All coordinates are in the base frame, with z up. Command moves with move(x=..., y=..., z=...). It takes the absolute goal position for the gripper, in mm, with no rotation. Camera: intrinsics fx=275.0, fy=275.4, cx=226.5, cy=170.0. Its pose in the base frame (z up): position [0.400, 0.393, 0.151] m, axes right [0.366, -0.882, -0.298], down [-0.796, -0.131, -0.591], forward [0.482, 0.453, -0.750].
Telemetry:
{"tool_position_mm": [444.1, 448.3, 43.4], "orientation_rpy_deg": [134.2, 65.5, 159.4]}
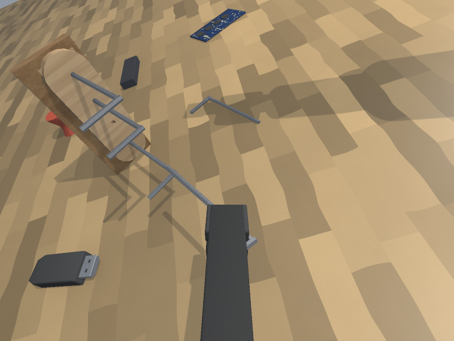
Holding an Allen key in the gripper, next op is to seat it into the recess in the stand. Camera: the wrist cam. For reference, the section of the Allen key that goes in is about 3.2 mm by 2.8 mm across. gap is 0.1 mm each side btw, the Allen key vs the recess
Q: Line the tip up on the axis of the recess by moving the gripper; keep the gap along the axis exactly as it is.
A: move(x=449.1, y=446.4, z=39.9)
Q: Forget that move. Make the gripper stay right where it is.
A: move(x=444.1, y=448.3, z=43.4)
